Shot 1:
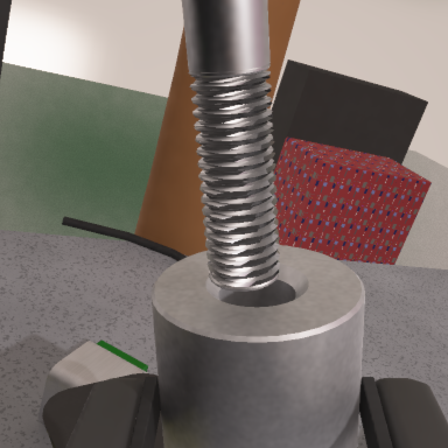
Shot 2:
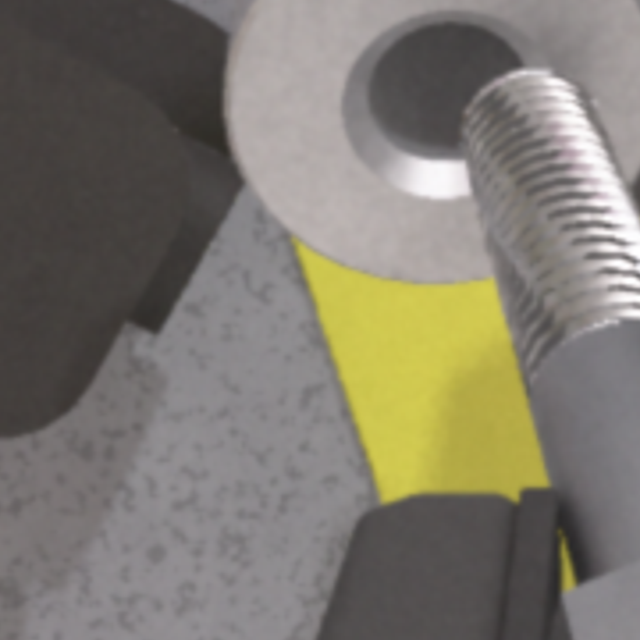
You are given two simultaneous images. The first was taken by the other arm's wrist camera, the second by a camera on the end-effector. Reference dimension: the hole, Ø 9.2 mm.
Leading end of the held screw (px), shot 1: (244, 274)
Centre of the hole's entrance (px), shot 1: (256, 282)
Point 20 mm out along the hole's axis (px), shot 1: (254, 112)
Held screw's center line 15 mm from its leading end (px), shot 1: (234, 142)
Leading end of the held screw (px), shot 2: (528, 127)
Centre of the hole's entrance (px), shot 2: (450, 106)
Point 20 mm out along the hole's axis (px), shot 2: (475, 321)
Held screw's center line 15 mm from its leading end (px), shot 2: (582, 289)
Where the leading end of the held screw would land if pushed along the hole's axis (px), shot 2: (523, 101)
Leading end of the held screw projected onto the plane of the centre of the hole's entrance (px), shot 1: (245, 298)
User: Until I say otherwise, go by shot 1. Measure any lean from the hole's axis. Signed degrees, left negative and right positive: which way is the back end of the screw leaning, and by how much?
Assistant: -2°
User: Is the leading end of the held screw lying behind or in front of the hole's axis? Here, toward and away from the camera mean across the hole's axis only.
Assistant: In front
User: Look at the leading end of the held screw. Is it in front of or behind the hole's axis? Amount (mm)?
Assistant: 3.9 mm in front
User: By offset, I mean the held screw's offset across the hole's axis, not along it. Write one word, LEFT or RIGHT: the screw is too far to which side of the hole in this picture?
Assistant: LEFT
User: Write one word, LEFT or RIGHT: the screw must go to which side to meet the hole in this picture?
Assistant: RIGHT
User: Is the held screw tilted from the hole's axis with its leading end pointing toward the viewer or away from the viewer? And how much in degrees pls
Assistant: 4 degrees away
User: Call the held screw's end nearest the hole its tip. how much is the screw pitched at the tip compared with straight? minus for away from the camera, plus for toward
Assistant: -4°
